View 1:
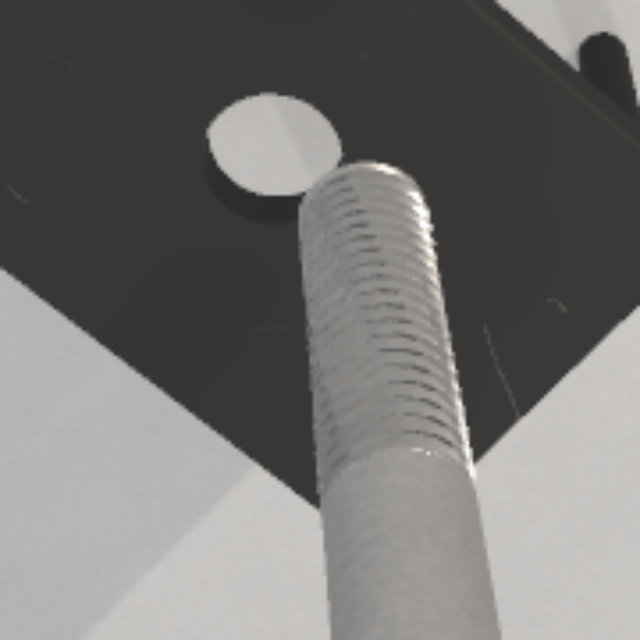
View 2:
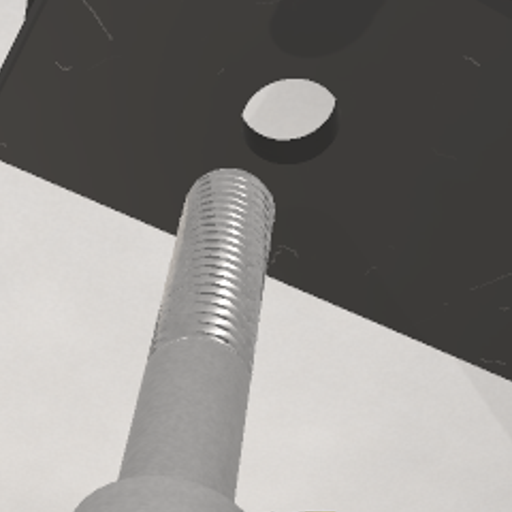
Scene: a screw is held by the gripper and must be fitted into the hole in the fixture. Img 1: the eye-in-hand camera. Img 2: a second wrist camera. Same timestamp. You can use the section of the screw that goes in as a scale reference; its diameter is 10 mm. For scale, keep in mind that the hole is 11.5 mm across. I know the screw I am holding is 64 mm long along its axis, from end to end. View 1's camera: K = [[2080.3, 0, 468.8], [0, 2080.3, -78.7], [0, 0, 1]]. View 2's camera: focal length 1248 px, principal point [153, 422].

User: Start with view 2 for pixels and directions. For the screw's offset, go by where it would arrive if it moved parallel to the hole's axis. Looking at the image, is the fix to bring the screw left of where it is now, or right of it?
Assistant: The fix is to bring it right.

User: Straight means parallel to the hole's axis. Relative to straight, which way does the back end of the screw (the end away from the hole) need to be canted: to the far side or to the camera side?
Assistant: Far side

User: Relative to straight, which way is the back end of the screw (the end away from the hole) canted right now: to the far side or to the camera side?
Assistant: Camera side

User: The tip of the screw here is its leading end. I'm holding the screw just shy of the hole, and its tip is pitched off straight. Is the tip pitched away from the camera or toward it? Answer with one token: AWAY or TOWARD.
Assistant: AWAY

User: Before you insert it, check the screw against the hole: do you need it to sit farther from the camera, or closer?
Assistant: Closer

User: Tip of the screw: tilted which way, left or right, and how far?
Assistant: 7° to the right

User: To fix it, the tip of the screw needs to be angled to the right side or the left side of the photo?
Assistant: It needs to be angled to the left side.
